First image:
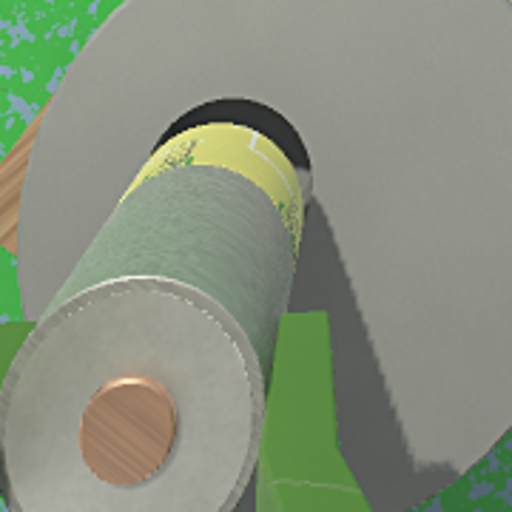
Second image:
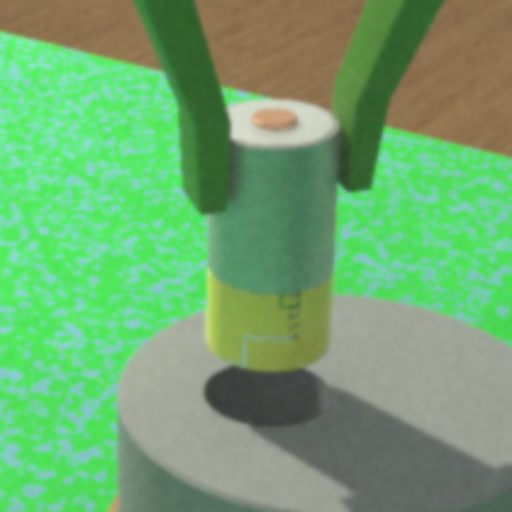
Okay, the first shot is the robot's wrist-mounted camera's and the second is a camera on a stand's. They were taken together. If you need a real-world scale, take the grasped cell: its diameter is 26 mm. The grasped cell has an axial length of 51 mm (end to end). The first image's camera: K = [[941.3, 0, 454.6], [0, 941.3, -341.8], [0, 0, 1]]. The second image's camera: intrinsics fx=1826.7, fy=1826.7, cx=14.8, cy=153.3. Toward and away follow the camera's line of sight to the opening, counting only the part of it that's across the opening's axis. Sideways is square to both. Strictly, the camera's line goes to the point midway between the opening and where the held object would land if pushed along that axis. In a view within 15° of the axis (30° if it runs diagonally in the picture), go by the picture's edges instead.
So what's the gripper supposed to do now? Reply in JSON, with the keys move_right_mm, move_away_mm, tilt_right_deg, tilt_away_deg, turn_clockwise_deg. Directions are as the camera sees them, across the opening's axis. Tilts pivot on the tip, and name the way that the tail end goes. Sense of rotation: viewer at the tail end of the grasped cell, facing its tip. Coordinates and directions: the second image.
{"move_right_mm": 0.1, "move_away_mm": -0.3, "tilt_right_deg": 0, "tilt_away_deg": 0, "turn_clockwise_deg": 0}

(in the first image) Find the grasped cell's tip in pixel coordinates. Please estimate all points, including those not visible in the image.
(215, 215)

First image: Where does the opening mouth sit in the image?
(227, 187)

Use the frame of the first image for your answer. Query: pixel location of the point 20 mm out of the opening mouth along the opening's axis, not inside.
(206, 240)

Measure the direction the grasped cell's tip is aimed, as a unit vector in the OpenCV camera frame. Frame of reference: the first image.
[-0.08, 0.18, 0.98]

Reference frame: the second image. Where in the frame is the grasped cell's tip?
(268, 341)

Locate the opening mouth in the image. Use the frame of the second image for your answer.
(267, 393)

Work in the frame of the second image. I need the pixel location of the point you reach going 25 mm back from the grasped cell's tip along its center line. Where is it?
(271, 234)

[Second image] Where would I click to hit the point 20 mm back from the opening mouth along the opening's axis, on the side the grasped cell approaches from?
(269, 310)

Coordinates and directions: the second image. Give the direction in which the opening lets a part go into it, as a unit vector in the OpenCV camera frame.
[0.03, 0.92, 0.40]

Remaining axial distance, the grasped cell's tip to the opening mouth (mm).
12 mm

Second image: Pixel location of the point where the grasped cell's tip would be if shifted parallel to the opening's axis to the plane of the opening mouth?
(266, 392)

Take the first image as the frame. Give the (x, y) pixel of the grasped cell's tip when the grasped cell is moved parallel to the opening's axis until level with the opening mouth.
(228, 185)
